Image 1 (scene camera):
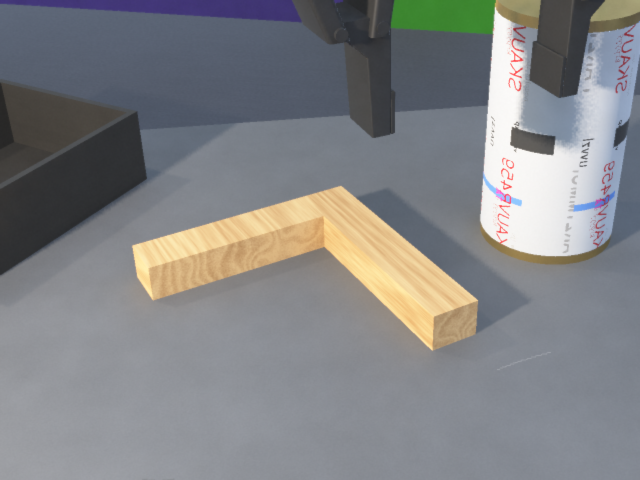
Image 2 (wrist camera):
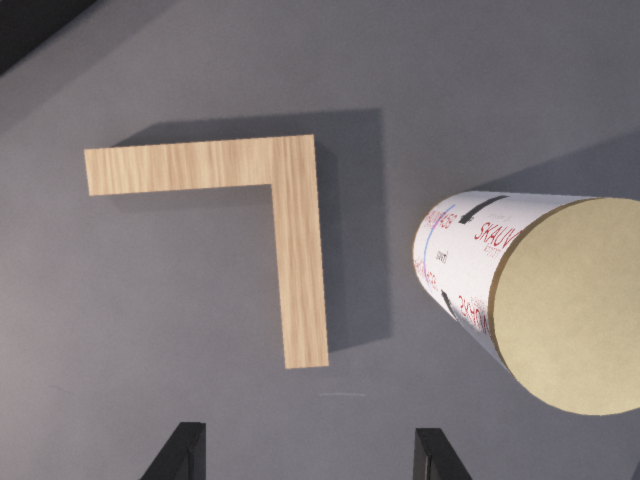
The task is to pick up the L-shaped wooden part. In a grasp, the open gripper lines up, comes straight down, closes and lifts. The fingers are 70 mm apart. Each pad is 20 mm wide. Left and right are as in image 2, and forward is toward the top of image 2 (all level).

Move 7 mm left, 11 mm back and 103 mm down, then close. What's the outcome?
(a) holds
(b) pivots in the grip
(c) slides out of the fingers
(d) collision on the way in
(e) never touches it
a
